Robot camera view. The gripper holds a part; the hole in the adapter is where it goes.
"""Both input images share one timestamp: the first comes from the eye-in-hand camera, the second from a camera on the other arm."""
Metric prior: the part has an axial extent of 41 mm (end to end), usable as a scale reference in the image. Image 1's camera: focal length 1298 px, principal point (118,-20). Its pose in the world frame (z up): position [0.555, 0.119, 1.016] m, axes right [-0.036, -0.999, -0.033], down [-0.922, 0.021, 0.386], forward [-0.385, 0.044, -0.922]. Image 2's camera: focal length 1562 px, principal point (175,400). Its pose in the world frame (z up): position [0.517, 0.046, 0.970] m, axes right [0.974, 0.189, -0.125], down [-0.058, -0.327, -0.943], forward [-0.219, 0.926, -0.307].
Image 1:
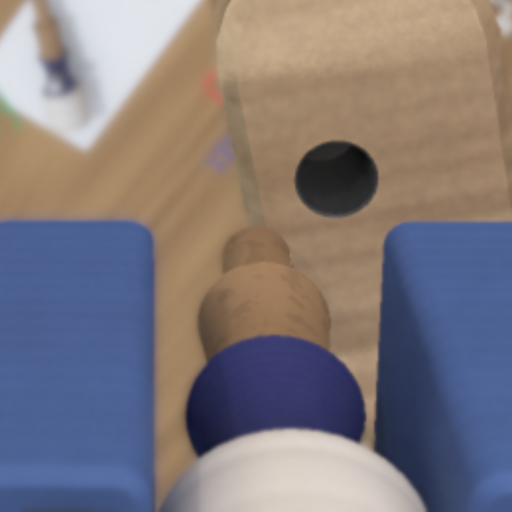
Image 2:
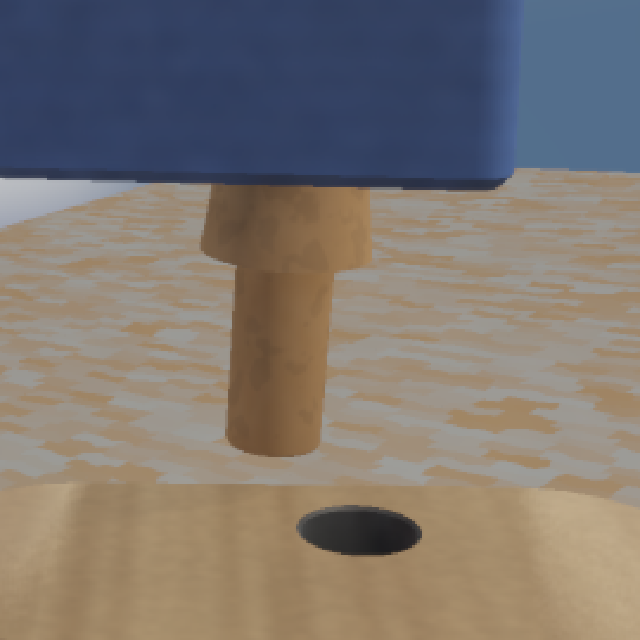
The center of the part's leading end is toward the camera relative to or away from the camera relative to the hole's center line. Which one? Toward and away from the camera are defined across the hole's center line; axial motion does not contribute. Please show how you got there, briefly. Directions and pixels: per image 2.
Image 2: tip at (272,441), hole at (359,529)
Image 1: tip at (255,256), hole at (336,179)
Let g be the gap along the axis, d the offset away from image 2's camera, and s the offset to the right in image 2
s ≈ -4.0 mm
In image 2 it looks 3.9 mm out along the axis: 0.91 g + 0.4 d + 0.01 s = 3.9
In image 1 it looks -6.4 mm across the axis (right is positive): -0.98 d + 0.18 s = -6.4
Solving: g = 1.8 mm, d = 5.8 mm
Final answer: Away
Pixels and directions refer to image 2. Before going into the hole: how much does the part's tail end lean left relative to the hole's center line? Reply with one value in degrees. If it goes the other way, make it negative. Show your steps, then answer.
Tip at (272,441)
10 mm back along its center line: (287,231)
If it were straight, that would be at (279,230)
The difference has a component of 8.4 px right
At about 22.52 px/mm, that's 8.4 / 22.52 = 0.4 mm
Its tail end leans asin(0.4 / 10) = 2° that way, so its tip points left
Final answer: -2
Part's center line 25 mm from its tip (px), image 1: (283,490)
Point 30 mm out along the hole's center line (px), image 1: (421,466)
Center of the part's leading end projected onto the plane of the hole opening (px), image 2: (271,476)
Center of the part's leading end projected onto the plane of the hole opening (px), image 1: (253,244)
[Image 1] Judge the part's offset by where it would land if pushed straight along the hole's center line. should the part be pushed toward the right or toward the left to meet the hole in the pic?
toward the right
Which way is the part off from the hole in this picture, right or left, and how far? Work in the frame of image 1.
Left, 6.1 mm
